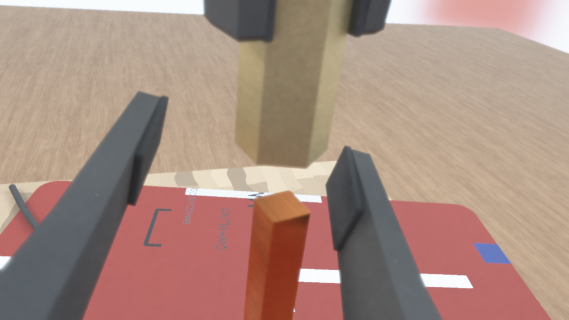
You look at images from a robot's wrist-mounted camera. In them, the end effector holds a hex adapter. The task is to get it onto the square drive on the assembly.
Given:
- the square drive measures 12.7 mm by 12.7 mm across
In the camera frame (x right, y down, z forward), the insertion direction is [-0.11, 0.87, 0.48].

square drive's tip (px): (282, 205)
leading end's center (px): (281, 146)
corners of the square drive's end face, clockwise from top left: (253, 198), (289, 189), (311, 212), (273, 222)
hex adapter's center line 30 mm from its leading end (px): (293, 38)
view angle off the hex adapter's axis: 61.5°
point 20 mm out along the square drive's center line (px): (289, 144)
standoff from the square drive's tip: 18.2 mm
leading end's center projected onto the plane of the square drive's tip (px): (274, 200)

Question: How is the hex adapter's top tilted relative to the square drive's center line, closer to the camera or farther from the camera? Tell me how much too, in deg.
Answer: closer, 1.0°

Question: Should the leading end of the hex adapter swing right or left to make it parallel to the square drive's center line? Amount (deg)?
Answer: left, 0.3°

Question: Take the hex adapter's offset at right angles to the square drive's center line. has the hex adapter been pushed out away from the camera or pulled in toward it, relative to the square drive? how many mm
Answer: pushed out away from the camera, 1.8 mm

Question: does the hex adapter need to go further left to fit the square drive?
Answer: no

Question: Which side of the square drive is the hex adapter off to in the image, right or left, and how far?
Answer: Left, 2.3 mm
